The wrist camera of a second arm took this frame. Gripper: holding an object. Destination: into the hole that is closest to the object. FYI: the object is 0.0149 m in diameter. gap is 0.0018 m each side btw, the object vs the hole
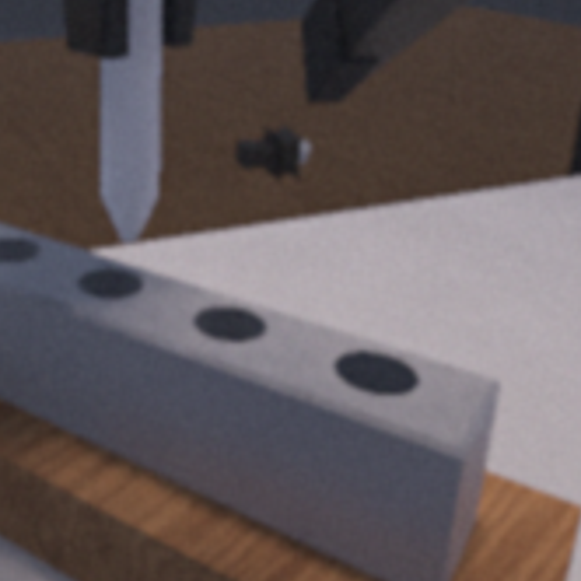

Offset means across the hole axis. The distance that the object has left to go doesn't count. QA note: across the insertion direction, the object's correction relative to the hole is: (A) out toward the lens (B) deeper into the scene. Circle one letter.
B

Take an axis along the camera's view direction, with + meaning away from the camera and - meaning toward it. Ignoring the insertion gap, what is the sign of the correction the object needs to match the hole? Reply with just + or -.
+
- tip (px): (129, 240)
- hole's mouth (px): (110, 283)
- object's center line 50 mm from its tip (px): (130, 57)
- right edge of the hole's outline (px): (143, 284)
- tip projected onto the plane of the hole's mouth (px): (128, 291)
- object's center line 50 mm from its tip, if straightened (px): (132, 58)
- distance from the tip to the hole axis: 6.8 mm
